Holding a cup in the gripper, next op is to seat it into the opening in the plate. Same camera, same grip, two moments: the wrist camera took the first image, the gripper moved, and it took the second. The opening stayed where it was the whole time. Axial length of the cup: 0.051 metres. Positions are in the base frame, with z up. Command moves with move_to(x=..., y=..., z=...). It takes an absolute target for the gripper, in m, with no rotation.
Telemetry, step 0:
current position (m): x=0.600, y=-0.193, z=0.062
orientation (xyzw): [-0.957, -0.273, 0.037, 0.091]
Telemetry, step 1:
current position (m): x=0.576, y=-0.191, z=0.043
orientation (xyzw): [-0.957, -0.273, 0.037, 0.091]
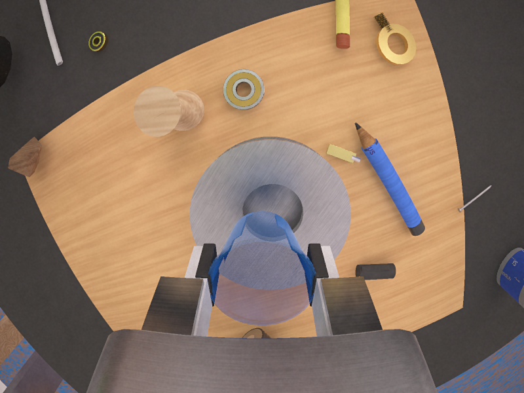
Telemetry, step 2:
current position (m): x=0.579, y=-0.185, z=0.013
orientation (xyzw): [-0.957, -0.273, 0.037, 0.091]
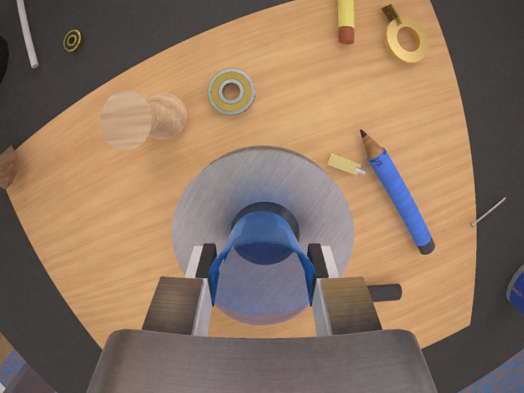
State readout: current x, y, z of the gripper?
x=0.579, y=-0.185, z=0.013
